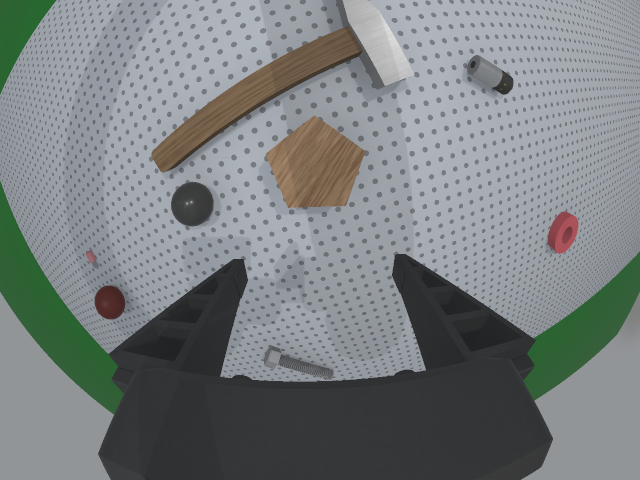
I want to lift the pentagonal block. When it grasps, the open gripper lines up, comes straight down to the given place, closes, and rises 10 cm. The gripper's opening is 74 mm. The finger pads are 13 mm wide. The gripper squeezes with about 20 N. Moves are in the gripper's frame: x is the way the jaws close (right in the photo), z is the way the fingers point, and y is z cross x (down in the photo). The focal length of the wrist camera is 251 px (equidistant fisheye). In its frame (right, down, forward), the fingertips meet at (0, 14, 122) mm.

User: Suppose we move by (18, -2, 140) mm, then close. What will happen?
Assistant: A finger hits the pentagonal block on the way in.
